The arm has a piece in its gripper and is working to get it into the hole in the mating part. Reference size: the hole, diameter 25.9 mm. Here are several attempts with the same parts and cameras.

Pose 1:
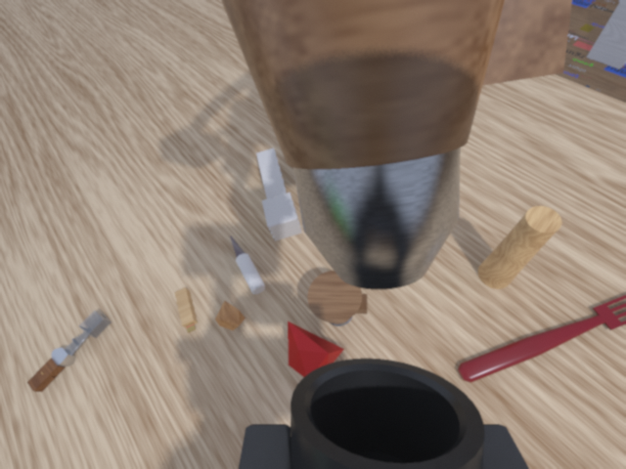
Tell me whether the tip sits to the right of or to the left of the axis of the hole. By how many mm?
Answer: Left, 1 mm
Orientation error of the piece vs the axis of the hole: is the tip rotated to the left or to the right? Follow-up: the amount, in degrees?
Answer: Right, 5°
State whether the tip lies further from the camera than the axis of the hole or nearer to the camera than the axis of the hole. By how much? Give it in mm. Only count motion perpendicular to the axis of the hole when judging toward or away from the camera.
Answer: Further, 2 mm
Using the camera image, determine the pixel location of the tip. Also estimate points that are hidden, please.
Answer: (380, 266)
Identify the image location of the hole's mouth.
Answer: (381, 401)
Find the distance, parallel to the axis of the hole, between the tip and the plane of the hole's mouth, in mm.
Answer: 25 mm

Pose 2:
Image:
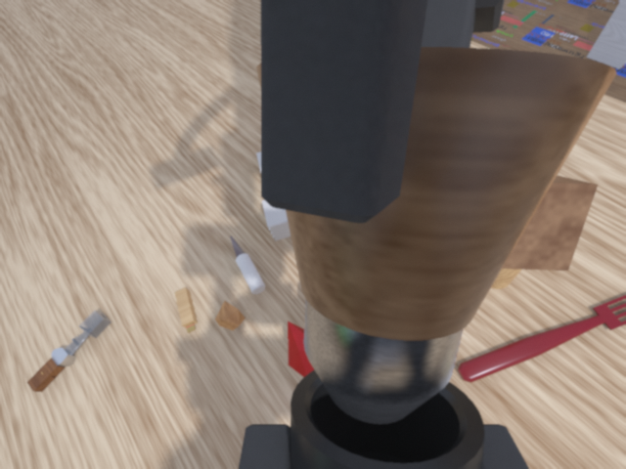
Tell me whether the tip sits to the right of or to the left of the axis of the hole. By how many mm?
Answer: Left, 2 mm
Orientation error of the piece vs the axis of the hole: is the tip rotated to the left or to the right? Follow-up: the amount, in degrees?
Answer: Left, 5°
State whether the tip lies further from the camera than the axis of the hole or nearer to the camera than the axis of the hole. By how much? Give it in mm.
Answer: Further, 1 mm
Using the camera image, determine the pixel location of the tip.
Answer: (370, 386)
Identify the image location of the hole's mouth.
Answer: (381, 401)
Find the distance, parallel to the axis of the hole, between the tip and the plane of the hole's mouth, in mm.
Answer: 2 mm
